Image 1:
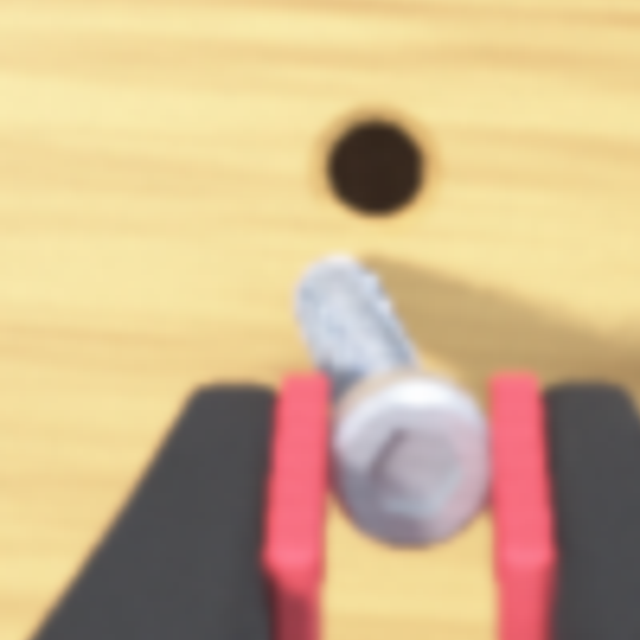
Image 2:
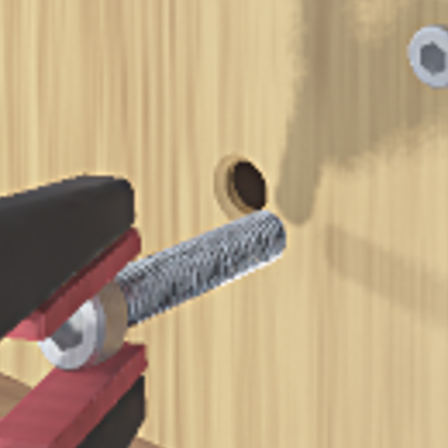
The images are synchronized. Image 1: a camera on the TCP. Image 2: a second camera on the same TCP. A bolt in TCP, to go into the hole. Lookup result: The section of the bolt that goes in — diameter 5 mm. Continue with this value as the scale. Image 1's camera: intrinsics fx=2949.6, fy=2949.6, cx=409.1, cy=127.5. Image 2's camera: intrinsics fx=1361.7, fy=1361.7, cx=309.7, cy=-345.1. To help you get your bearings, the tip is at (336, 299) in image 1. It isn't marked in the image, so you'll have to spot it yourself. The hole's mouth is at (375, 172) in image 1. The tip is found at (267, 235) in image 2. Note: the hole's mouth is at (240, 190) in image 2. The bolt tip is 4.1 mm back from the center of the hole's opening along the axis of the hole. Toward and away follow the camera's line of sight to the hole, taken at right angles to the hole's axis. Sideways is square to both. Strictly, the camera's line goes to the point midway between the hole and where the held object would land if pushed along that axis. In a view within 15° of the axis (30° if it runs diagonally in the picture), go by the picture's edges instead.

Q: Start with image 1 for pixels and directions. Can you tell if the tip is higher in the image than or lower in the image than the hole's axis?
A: Lower
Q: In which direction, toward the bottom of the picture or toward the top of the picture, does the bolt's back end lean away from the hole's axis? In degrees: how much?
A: 5.4 degrees down
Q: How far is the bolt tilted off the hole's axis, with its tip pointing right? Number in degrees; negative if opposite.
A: -7.8
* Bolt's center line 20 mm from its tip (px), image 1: (383, 401)
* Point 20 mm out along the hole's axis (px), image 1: (371, 217)
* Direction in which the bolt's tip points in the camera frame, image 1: [-0.14, -0.19, 0.97]
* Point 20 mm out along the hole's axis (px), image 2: (109, 259)
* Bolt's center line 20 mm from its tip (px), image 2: (148, 287)
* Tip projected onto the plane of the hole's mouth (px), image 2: (291, 220)
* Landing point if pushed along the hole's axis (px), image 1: (338, 288)
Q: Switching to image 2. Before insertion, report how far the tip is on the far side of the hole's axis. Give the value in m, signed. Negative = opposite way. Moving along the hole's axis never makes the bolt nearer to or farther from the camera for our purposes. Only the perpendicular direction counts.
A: -0.0046
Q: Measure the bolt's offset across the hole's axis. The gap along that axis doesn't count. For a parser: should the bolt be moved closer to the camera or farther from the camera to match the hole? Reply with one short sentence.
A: It should be moved farther from the camera.
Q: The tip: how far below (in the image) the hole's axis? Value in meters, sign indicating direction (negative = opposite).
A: 0.0052
